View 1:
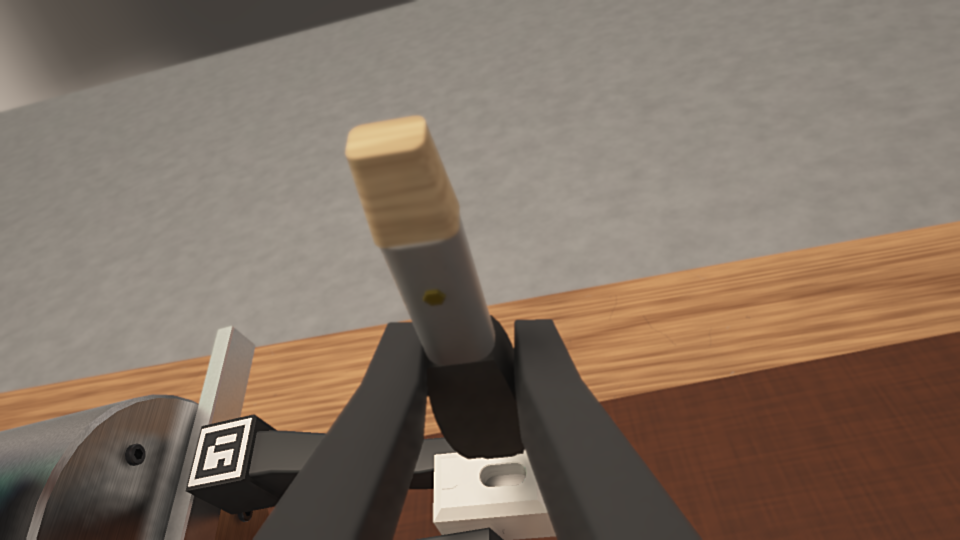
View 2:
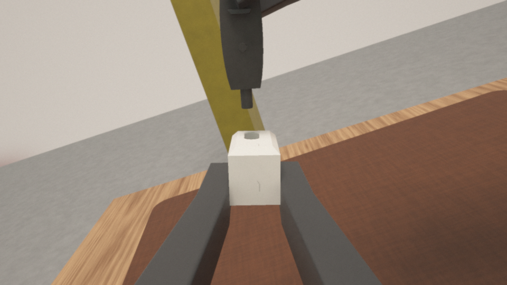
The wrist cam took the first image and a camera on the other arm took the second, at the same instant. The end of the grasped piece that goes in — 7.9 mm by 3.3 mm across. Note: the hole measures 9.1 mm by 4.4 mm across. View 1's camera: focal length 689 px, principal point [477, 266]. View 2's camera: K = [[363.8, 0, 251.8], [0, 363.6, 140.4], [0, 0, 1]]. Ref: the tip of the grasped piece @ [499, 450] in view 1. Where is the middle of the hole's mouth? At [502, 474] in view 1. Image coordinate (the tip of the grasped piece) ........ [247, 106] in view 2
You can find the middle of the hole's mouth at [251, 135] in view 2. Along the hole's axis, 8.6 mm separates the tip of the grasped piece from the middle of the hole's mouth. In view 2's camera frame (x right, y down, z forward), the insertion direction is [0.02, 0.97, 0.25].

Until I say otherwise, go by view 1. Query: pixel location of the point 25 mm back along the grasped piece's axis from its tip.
[474, 378]
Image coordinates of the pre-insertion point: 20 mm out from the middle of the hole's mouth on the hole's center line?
[485, 429]
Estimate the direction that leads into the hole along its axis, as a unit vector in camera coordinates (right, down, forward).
[0.17, 0.62, 0.77]
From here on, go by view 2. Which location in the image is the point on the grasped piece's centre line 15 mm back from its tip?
[243, 54]
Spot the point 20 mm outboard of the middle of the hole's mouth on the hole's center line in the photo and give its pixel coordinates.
[250, 67]
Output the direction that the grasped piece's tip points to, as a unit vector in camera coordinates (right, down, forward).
[0.06, 0.96, 0.26]
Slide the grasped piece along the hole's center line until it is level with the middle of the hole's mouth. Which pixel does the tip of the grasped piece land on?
[248, 135]
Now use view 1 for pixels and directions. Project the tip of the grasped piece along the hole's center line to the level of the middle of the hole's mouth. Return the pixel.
[506, 468]
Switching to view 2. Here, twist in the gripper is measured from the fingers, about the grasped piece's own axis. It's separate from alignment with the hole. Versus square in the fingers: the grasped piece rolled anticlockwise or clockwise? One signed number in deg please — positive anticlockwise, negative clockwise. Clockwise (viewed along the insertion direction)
-0.4
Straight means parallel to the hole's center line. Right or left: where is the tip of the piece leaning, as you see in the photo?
right
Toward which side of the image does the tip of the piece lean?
Right
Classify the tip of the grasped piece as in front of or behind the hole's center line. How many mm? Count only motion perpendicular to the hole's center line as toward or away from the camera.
1 mm behind
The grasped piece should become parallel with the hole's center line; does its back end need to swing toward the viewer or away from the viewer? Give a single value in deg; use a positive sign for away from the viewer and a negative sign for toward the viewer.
0.9
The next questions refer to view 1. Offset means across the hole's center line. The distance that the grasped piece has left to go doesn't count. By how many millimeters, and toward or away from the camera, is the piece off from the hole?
1 mm away from the camera.
